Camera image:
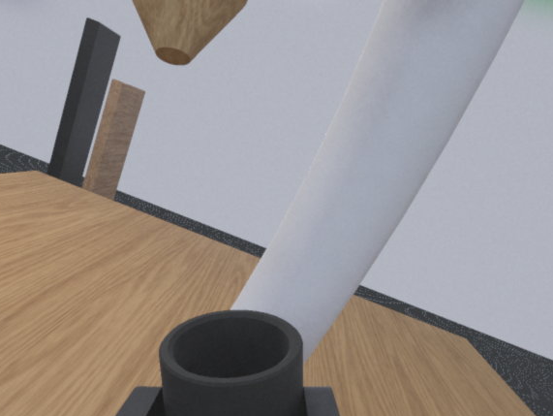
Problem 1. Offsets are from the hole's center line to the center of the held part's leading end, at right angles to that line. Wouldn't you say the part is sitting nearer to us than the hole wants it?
Yes

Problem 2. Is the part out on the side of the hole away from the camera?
No

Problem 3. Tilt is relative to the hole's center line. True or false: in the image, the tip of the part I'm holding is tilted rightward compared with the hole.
False

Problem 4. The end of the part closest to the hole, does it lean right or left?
It leans left.

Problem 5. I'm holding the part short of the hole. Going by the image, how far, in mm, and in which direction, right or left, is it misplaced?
6.3 mm, left

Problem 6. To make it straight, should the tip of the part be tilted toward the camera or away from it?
The tip should be tilted 19° away from the camera.

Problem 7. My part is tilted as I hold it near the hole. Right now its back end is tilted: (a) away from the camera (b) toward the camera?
a
